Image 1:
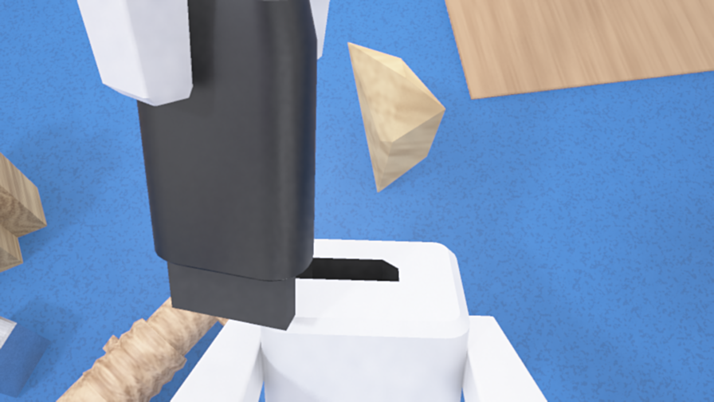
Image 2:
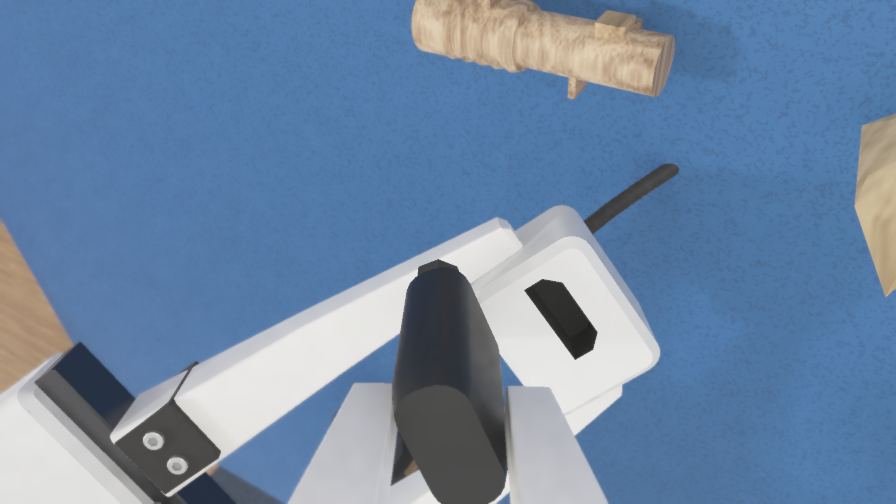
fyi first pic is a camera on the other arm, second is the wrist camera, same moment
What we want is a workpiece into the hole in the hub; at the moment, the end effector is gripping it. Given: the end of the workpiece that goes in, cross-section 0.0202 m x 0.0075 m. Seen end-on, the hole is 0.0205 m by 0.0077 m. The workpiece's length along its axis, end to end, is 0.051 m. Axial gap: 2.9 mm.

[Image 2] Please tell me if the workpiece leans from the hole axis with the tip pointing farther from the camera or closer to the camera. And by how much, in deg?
Closer, 1°
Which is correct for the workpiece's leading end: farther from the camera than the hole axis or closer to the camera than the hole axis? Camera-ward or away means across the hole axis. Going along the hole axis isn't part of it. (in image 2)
Closer
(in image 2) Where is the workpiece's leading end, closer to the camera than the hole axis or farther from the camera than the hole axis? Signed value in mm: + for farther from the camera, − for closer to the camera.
-7.2
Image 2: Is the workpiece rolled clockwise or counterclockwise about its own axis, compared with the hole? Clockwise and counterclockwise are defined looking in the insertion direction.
Clockwise
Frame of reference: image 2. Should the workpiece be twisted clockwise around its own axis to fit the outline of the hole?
No
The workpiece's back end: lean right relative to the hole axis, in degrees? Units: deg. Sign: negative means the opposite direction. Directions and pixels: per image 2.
+1
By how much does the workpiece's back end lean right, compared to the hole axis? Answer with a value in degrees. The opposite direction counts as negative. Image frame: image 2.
+1
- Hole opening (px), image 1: (346, 269)
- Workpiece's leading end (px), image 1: (237, 307)
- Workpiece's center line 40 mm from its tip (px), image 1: (225, 73)
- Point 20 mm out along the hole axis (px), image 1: (347, 175)
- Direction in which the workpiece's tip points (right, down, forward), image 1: [-0.05, 0.89, 0.45]
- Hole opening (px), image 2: (565, 316)
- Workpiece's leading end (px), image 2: (453, 300)
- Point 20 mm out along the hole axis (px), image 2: (575, 362)
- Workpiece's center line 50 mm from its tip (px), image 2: (451, 445)
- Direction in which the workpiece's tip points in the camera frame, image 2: [0.02, -0.38, 0.93]
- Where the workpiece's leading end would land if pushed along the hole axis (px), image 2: (454, 294)
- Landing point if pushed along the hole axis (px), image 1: (238, 320)
